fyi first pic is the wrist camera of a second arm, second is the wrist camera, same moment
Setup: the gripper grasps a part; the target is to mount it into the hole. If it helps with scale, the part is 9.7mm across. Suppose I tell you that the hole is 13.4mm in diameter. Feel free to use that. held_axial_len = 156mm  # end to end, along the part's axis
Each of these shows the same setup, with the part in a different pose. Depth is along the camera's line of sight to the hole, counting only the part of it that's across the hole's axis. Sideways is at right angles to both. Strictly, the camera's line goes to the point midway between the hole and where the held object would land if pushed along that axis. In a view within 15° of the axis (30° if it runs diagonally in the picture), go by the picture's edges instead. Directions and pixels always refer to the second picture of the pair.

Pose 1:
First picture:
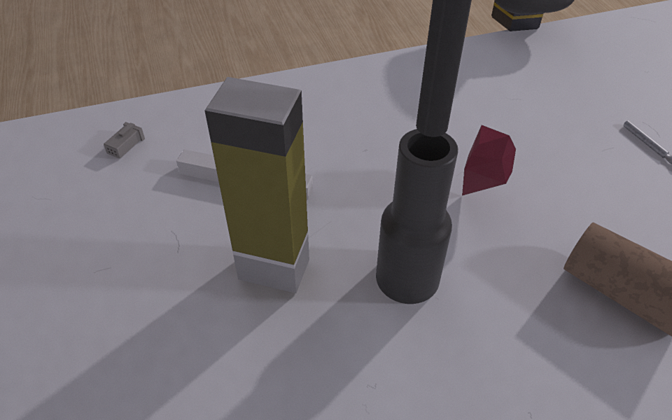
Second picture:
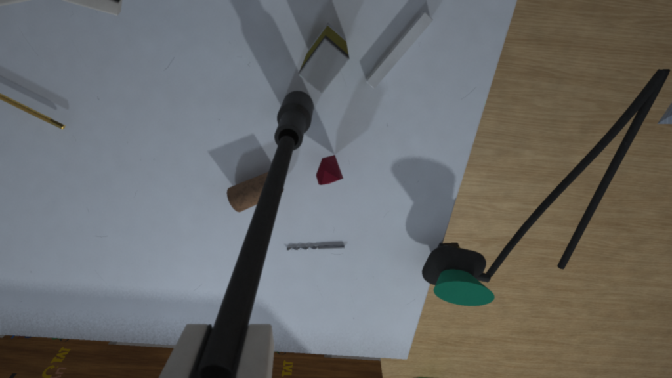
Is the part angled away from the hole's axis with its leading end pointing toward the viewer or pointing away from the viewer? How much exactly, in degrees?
0 deg
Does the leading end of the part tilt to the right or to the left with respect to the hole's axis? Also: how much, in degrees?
0 deg
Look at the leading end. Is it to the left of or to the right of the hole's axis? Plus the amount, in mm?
0 mm
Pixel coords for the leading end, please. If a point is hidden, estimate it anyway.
(286, 143)
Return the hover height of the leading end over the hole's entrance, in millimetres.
8

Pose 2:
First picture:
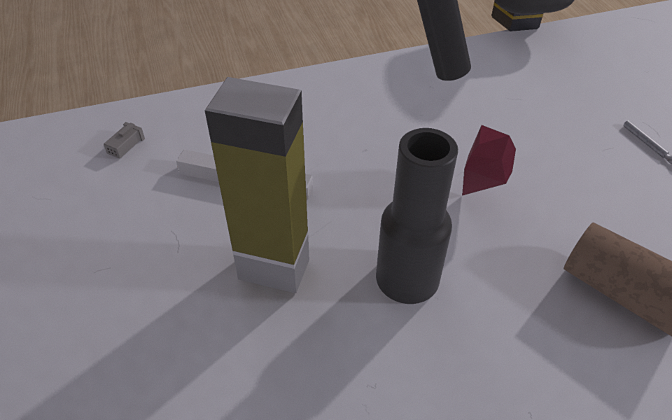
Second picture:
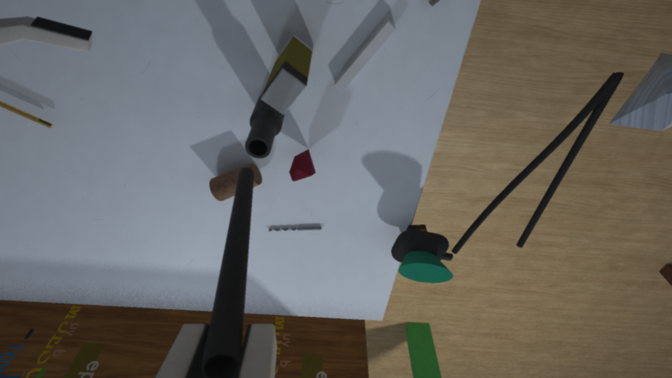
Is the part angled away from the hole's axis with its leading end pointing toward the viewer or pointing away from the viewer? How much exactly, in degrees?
19 deg away
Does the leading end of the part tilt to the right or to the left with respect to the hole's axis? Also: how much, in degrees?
4 deg left
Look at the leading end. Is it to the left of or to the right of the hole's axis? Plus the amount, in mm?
2 mm left
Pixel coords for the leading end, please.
(246, 174)
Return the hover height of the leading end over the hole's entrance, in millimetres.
29

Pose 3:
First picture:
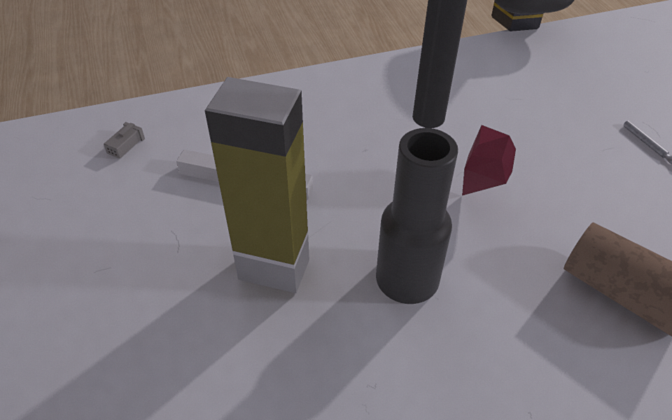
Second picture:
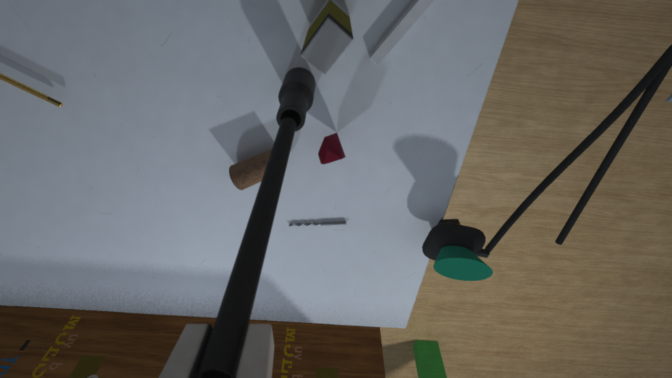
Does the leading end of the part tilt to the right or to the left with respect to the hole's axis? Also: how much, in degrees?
1 deg right
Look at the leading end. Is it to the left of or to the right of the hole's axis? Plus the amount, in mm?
1 mm left
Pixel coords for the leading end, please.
(288, 124)
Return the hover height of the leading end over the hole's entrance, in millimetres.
12

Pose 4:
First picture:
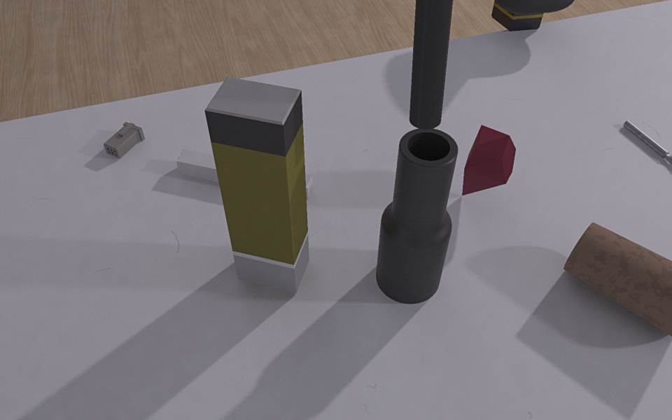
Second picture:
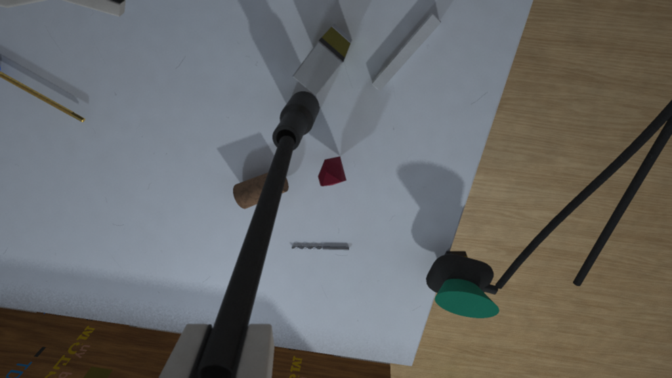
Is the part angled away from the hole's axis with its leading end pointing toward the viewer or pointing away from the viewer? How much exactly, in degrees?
3 deg away
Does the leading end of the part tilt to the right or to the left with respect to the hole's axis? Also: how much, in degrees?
4 deg left
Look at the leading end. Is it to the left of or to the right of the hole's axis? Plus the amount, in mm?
2 mm right
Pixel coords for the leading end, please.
(286, 143)
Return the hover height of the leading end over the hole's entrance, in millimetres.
9
